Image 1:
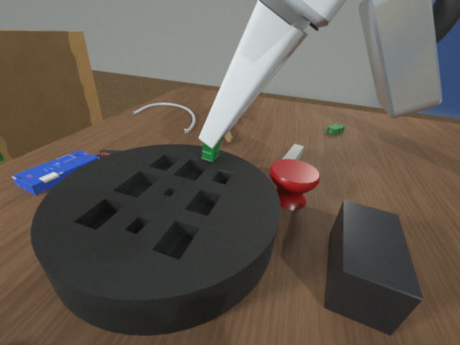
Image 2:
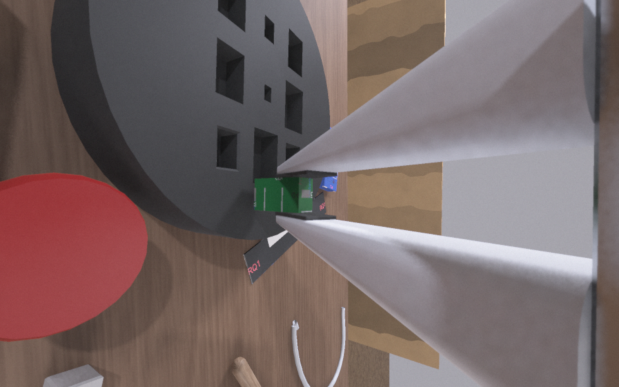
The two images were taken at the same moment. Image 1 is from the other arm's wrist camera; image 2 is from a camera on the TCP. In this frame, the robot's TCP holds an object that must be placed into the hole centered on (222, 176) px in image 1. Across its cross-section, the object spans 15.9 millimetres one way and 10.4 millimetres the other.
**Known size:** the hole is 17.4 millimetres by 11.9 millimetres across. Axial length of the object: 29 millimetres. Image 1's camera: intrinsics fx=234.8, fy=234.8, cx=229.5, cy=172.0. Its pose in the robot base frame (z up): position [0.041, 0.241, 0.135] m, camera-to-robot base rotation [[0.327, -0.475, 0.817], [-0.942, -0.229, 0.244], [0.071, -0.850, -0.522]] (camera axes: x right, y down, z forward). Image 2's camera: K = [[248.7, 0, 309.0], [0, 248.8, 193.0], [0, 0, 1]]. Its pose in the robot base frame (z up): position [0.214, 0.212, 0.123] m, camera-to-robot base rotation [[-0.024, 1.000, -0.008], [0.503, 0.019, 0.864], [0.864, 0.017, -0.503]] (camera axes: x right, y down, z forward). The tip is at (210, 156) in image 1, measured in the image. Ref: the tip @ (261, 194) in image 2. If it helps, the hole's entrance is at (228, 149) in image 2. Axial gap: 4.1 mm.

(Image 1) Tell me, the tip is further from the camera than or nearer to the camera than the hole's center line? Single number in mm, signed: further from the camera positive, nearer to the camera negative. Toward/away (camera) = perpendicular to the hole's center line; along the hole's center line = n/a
26.0
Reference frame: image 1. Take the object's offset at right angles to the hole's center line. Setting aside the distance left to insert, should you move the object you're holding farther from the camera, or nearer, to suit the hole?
Nearer
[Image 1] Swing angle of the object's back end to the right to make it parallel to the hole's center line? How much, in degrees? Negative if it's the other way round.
-5.2
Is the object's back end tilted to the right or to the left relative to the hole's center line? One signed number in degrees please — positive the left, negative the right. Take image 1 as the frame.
-5.2
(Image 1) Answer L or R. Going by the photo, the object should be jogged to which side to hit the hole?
R
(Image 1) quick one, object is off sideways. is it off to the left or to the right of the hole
to the left
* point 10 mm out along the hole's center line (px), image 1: (222, 165)
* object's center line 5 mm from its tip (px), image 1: (211, 151)
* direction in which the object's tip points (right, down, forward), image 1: [-0.16, 0.82, 0.55]
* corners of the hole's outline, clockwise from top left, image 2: (218, 127), (238, 133), (237, 169), (217, 166)
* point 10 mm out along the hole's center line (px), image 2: (244, 148)
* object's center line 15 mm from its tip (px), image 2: (283, 194)
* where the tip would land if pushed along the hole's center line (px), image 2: (256, 194)
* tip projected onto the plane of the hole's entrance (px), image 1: (210, 160)
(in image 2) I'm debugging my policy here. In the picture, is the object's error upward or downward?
Downward
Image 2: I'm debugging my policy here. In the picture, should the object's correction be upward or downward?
Upward
